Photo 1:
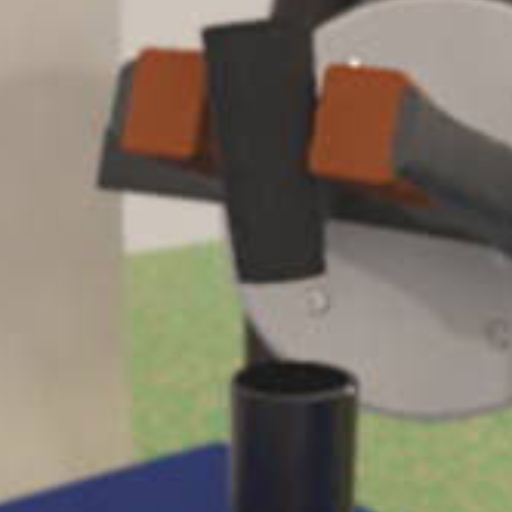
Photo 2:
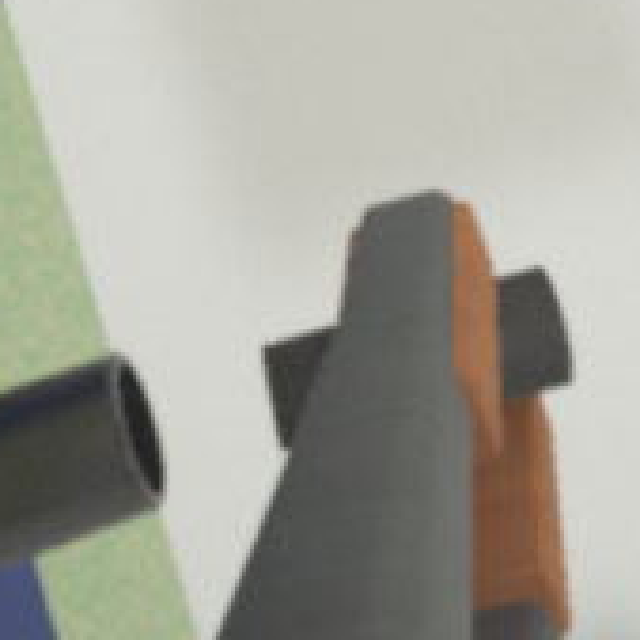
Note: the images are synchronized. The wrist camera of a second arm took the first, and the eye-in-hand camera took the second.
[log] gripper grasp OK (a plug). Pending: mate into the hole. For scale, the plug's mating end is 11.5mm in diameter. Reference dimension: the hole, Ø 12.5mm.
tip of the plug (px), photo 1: (281, 275)
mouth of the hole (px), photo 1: (294, 377)
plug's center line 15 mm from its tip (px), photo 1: (268, 142)
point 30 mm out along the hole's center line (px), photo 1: (300, 114)
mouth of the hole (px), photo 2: (141, 427)
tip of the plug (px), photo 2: (270, 398)
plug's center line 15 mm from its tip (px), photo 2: (423, 358)
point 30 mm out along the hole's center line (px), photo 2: (446, 317)
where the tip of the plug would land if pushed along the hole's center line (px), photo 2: (148, 442)
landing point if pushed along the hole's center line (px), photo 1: (279, 375)

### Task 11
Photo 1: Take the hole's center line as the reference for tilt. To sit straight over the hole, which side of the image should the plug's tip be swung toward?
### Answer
Left

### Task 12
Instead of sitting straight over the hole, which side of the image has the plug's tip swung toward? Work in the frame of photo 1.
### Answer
Right

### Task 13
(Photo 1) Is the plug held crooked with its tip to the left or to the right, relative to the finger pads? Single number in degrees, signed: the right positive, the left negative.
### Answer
11

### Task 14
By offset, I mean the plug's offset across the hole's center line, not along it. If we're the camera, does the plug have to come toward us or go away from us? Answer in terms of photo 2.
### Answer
toward us

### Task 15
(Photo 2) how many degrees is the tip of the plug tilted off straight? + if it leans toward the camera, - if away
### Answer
+4°
